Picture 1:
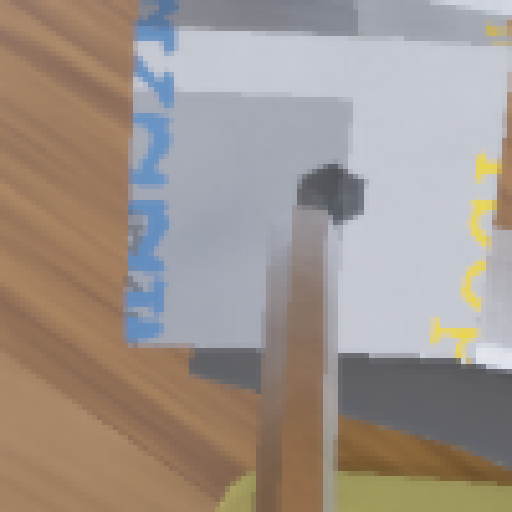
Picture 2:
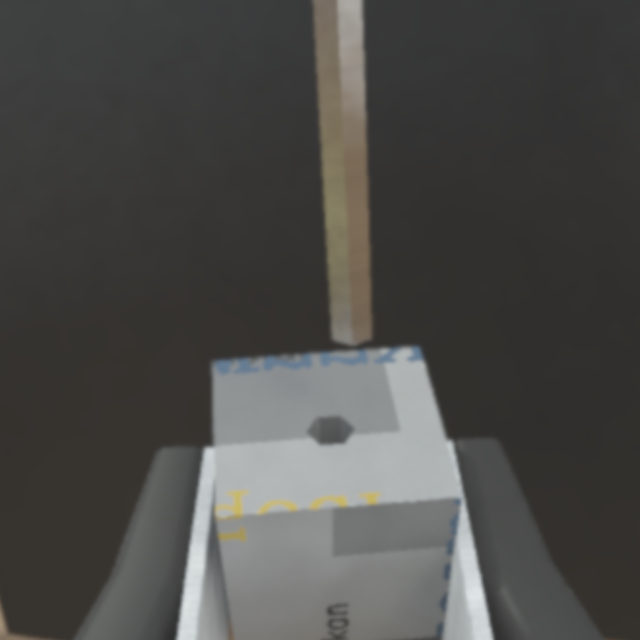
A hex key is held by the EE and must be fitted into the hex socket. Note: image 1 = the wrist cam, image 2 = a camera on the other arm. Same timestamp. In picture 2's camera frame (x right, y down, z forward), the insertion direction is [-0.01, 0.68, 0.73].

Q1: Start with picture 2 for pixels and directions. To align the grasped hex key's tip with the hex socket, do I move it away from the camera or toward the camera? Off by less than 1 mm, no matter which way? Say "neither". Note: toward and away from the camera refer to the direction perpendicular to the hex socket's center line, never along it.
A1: Toward

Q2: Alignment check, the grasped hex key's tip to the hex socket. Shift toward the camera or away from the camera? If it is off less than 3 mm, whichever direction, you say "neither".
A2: neither

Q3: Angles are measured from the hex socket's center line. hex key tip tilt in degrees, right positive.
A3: 2

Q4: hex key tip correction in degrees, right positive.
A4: -2

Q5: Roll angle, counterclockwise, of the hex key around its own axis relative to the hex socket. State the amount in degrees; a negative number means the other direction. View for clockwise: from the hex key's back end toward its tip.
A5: 24

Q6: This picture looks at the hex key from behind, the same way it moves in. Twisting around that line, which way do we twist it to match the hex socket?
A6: Clockwise.

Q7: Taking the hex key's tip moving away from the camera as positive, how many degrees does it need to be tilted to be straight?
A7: 2°
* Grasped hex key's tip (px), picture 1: (304, 231)
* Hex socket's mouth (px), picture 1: (330, 196)
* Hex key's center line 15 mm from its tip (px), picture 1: (299, 369)
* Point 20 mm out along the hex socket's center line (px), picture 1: (341, 356)
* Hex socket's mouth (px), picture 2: (330, 430)
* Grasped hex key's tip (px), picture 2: (352, 334)
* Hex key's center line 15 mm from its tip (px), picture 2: (345, 180)
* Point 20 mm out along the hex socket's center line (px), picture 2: (328, 244)
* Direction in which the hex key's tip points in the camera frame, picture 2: [0.04, 0.70, 0.71]
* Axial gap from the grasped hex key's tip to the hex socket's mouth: 9 mm
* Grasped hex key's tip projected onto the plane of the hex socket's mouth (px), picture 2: (351, 415)
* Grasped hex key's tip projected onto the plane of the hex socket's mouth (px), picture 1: (301, 162)

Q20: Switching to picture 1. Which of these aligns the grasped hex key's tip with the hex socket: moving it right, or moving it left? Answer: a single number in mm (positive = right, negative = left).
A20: 2

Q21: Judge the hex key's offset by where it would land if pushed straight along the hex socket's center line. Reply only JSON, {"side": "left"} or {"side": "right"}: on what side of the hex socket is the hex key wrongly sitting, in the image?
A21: {"side": "left"}
